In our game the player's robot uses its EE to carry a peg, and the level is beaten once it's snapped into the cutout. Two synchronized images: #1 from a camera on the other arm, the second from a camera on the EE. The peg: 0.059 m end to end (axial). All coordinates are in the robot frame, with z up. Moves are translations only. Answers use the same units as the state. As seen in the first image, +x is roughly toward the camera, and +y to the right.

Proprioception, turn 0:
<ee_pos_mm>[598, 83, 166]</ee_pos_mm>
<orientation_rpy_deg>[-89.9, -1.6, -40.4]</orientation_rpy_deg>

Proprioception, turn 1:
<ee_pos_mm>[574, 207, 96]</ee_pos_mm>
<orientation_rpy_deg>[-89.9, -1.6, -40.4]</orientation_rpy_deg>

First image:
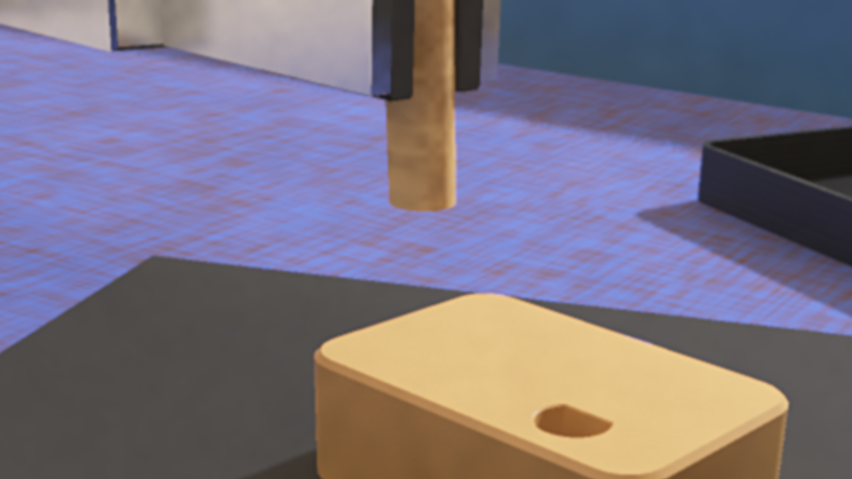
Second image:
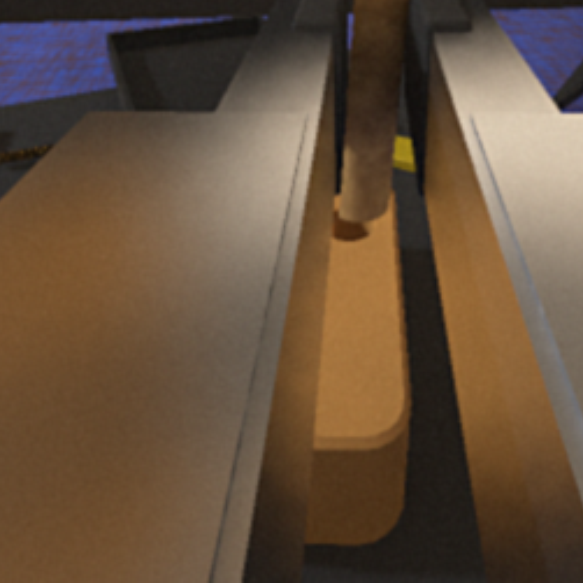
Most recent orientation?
[-89.9, -1.6, -40.4]

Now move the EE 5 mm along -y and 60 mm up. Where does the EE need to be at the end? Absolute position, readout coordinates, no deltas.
[574, 202, 156]

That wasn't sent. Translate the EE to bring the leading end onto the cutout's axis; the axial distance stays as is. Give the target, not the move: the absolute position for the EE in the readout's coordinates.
[597, 237, 96]
